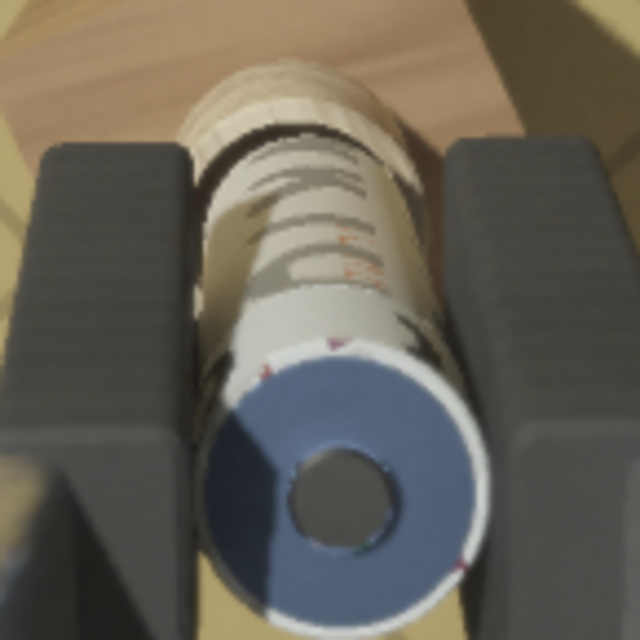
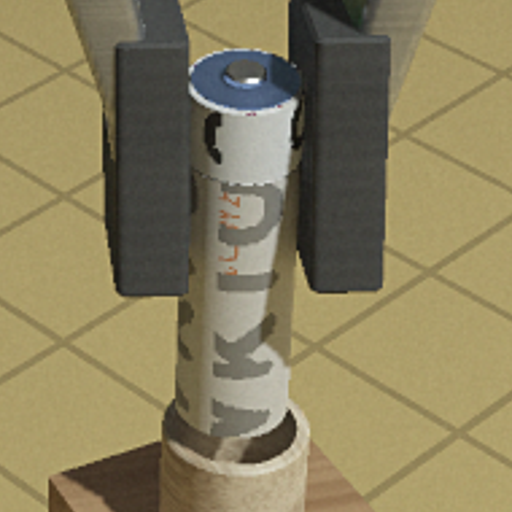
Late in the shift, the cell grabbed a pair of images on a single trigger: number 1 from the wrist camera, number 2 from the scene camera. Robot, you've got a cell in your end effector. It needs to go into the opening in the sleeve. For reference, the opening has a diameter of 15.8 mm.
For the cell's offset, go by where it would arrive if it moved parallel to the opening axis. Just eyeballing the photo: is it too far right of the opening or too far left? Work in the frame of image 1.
It's too far right.
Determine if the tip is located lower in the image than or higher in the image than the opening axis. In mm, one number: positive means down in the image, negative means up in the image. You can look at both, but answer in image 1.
-0.5
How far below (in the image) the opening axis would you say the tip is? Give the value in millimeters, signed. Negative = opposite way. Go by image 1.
-0.5
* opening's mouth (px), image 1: (295, 233)
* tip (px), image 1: (308, 239)
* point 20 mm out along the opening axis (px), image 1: (303, 310)
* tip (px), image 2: (230, 404)
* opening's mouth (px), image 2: (235, 424)
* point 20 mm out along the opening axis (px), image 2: (241, 302)
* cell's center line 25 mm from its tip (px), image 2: (237, 247)
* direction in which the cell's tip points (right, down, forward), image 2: [0.05, 0.85, 0.52]
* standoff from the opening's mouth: 3.9 mm
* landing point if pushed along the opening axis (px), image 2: (229, 427)
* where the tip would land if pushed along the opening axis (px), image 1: (307, 226)
